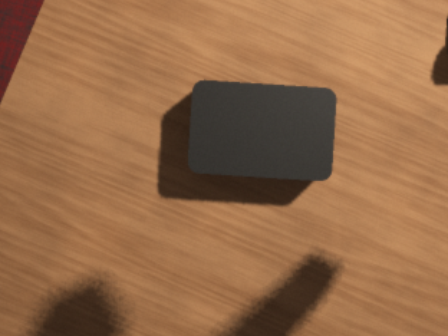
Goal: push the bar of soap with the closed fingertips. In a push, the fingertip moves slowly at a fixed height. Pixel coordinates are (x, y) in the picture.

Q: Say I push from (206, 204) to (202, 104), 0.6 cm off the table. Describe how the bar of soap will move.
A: It slides, and turns clockwise by about 50° (seen from above).
